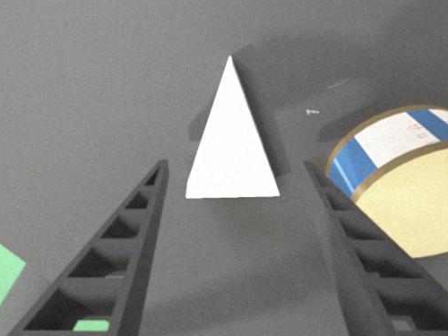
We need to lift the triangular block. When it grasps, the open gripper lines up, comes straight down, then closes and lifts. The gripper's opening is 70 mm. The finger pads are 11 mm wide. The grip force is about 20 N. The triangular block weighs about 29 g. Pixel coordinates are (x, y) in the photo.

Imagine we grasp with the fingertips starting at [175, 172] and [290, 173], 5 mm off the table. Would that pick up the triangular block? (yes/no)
yes
